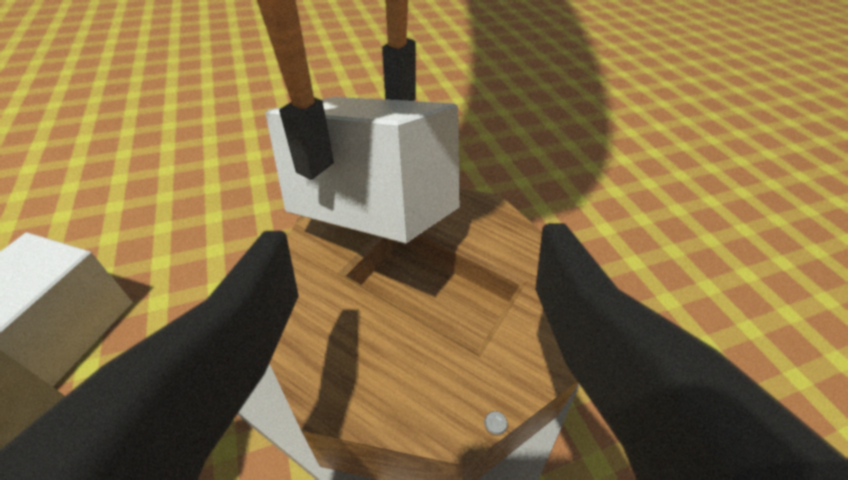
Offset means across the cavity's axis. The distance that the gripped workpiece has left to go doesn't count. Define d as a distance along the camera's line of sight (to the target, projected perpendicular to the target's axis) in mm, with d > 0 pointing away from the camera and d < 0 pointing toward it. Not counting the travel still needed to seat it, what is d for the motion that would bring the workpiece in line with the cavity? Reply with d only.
-16.9
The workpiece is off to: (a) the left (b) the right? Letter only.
a
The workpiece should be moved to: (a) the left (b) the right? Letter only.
b
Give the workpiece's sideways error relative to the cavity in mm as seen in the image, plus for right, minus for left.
-21.5 mm
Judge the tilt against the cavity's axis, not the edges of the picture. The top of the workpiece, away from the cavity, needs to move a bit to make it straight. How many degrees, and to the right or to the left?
3° to the right
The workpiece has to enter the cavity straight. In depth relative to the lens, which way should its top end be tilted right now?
Toward the lens
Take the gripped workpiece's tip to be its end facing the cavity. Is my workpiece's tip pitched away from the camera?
No.
